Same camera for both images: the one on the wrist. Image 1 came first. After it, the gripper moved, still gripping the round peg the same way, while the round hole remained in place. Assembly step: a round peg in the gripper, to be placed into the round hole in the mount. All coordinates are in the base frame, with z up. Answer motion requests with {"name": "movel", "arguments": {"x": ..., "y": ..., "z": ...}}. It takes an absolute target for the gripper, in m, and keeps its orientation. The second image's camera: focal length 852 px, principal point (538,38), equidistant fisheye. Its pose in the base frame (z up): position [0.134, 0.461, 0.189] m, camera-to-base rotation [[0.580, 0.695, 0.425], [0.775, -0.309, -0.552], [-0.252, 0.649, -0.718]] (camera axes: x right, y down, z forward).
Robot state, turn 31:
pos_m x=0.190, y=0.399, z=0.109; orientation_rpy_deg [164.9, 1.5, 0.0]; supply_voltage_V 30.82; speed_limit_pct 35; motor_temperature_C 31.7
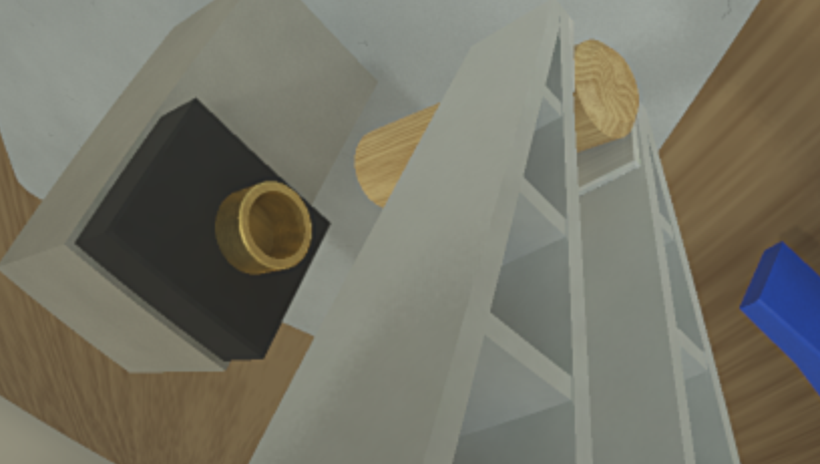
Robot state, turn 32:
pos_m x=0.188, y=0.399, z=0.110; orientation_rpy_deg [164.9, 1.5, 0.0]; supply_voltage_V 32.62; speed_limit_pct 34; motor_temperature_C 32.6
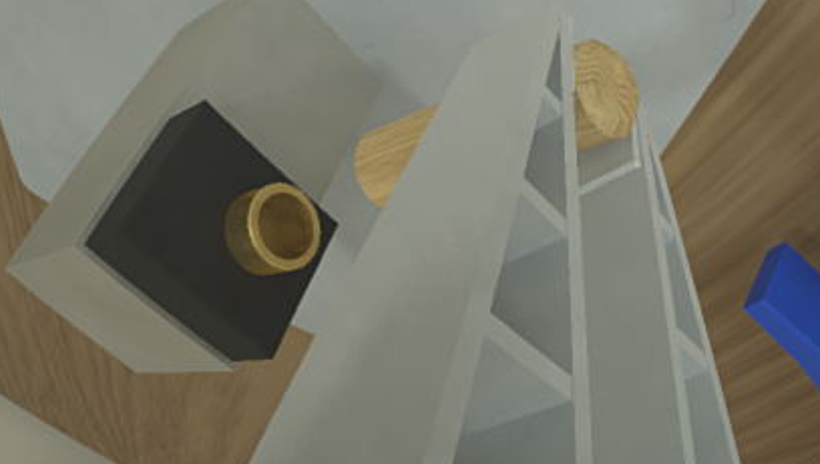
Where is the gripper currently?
x=0.188, y=0.399, z=0.110
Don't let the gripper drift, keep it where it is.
{"name": "movel", "arguments": {"x": 0.188, "y": 0.399, "z": 0.110}}
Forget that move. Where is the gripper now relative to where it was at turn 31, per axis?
x=-0.002, y=0.000, z=0.001
